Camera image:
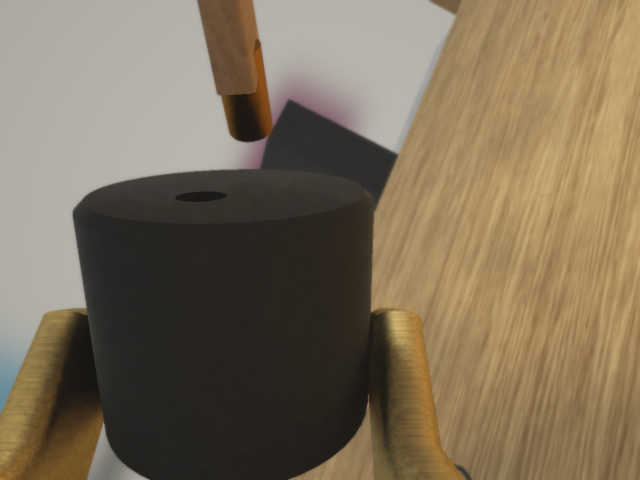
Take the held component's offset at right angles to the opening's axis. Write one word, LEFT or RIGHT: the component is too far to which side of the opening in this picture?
RIGHT
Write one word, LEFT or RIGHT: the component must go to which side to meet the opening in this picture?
LEFT
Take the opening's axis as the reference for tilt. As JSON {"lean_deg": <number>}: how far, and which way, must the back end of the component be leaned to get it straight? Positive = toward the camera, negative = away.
{"lean_deg": -28}
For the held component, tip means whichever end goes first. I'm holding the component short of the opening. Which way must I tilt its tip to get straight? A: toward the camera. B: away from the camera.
A
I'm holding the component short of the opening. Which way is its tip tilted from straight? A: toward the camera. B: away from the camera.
B
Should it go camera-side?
Yes.
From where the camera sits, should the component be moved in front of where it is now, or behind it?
in front
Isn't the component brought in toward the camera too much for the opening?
No
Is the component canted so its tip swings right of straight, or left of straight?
Right
